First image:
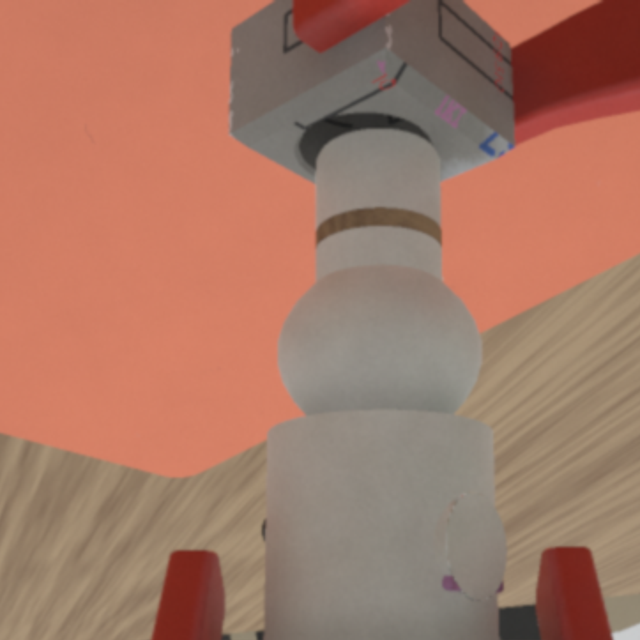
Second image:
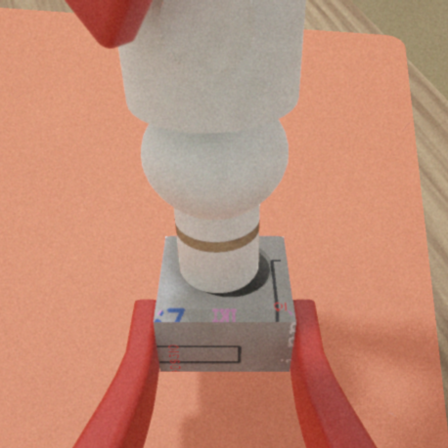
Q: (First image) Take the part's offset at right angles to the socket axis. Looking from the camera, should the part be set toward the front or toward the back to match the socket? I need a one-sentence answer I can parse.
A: It should be set toward the front.
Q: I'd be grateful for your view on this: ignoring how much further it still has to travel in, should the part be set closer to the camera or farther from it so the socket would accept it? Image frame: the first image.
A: closer
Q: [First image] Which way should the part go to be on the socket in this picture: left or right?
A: left
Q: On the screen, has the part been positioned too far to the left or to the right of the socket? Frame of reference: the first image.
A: It has been positioned too far to the right.
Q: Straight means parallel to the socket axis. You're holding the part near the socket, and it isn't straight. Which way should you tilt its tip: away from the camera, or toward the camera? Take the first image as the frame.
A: away
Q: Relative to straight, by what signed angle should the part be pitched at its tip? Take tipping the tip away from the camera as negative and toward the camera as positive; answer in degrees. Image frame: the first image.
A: -2°
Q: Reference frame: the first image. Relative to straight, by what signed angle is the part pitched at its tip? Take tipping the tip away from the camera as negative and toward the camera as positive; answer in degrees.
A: +2°
